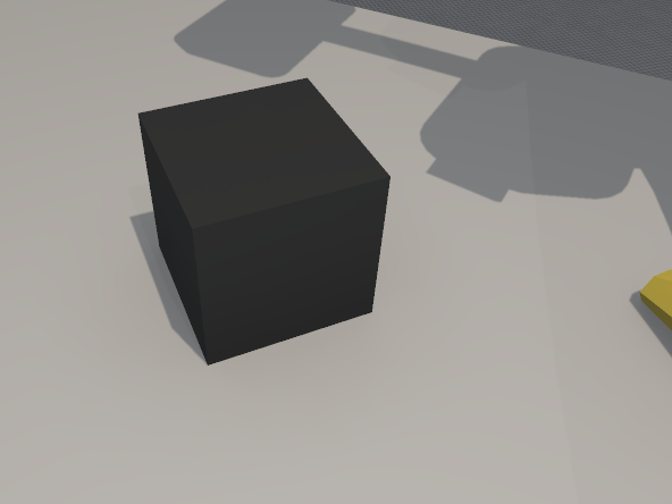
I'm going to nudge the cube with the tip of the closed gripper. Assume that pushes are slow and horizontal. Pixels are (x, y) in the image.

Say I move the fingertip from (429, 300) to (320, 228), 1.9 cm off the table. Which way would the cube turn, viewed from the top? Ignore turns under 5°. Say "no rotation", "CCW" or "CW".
CCW

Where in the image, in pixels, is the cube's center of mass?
(259, 216)

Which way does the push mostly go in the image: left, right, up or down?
left
